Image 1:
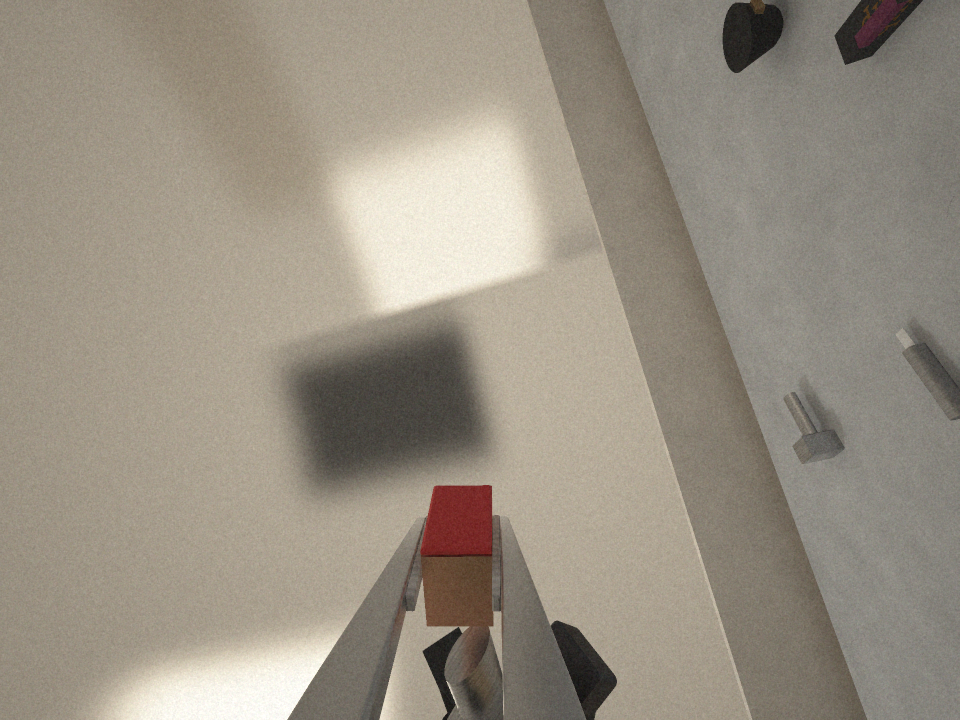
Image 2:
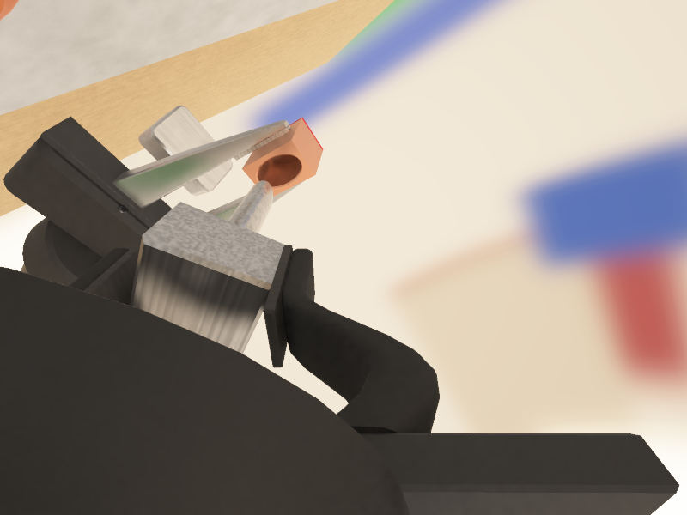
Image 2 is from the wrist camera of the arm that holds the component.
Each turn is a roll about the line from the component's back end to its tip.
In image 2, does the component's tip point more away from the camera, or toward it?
away
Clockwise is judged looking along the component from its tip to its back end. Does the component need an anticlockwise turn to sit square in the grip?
no
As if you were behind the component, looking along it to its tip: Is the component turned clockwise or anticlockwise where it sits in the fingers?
clockwise
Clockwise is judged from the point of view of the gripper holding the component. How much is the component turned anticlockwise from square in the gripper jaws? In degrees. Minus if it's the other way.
-26
